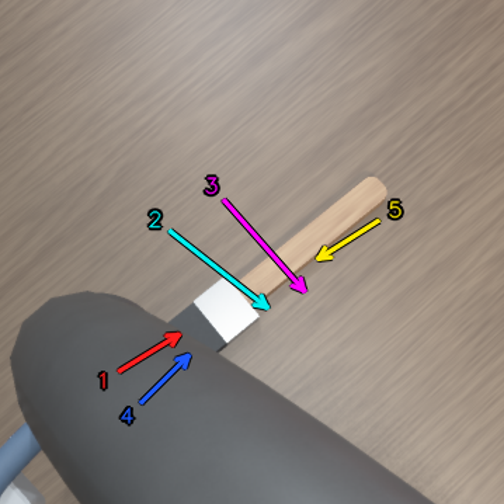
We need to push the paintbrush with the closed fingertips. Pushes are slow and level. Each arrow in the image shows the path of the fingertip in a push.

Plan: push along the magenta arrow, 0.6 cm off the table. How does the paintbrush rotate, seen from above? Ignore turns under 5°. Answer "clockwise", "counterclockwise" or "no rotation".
clockwise
